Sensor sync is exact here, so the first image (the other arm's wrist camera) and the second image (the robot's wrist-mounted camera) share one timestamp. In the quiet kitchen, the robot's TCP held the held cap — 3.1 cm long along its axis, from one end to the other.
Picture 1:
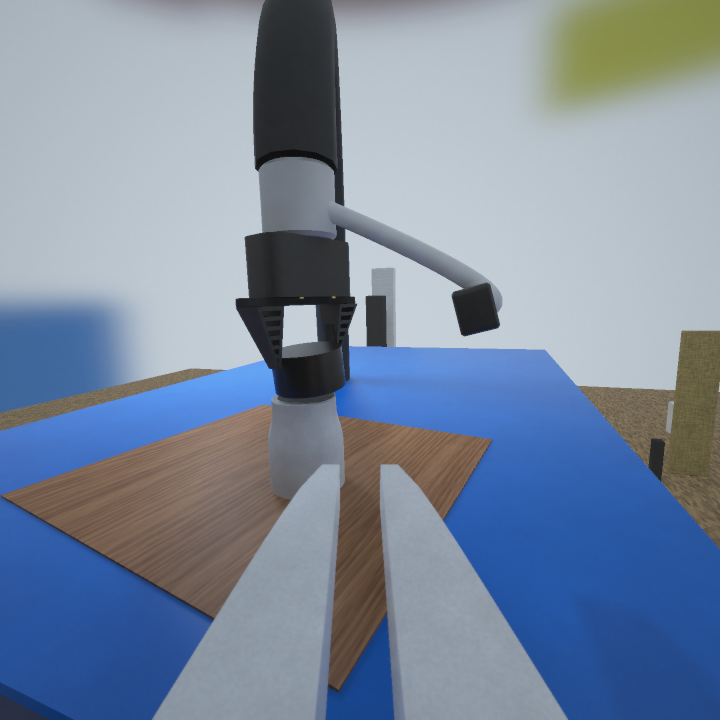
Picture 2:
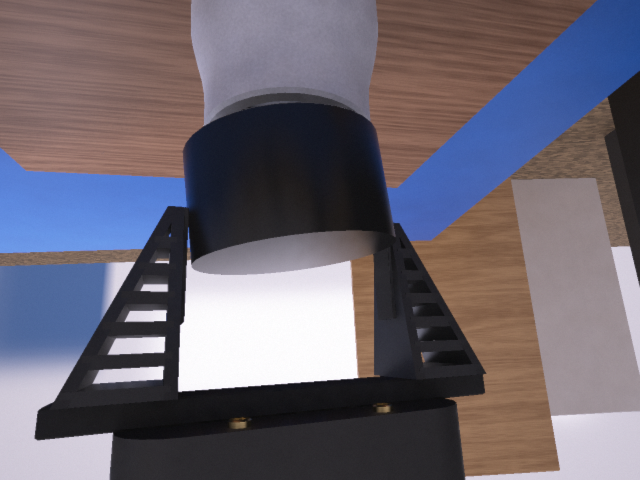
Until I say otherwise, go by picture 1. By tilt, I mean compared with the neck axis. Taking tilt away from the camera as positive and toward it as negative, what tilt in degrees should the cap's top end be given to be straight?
+4°
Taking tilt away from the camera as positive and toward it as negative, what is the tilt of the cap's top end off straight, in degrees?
-4°
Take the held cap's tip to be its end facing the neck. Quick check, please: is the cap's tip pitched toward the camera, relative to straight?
No
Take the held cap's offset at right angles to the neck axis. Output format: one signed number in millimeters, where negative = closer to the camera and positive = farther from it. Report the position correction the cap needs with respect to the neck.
1.1
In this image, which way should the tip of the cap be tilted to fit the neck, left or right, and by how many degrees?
Left, 5 degrees
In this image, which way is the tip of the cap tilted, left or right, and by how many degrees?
Right, 5 degrees
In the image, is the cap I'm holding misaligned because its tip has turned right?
Yes
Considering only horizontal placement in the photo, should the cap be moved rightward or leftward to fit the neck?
It should be moved leftward.
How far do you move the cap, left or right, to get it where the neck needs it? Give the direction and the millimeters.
6.0 mm left
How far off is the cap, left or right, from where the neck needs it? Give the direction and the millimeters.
6.0 mm right
